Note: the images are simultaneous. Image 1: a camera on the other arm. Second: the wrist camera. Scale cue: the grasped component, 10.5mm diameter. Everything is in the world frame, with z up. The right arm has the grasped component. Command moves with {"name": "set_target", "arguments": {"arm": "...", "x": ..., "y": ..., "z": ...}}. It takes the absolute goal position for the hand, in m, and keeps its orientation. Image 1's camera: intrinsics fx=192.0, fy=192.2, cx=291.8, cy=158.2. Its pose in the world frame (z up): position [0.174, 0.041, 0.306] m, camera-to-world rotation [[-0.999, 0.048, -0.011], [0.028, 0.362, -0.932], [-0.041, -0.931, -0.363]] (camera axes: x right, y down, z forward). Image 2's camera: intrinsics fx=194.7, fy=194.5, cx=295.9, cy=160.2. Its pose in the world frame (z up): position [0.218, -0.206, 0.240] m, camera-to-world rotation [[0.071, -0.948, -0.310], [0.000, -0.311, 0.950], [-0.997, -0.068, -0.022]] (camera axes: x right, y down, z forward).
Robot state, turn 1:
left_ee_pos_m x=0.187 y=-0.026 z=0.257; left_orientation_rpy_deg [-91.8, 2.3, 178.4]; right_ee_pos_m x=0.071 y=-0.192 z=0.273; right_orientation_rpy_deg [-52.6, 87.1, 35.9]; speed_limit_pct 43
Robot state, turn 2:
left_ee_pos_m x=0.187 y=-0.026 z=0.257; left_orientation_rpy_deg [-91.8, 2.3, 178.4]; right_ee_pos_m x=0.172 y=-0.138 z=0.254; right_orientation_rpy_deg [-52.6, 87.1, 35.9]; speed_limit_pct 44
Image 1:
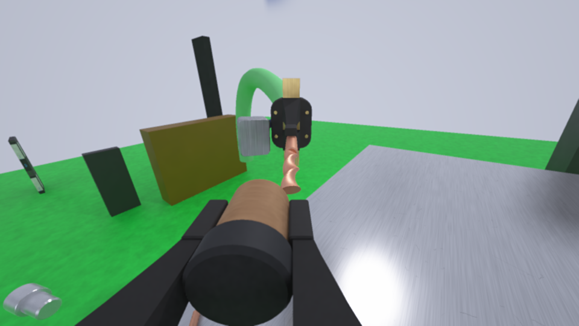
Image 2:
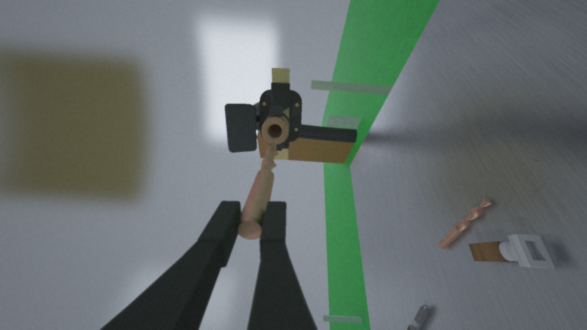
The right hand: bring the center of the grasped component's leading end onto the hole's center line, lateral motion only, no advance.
{"name": "set_target", "arguments": {"arm": "right", "x": 0.185, "y": -0.138, "z": 0.254}}
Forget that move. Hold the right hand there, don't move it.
{"name": "set_target", "arguments": {"arm": "right", "x": 0.172, "y": -0.138, "z": 0.254}}
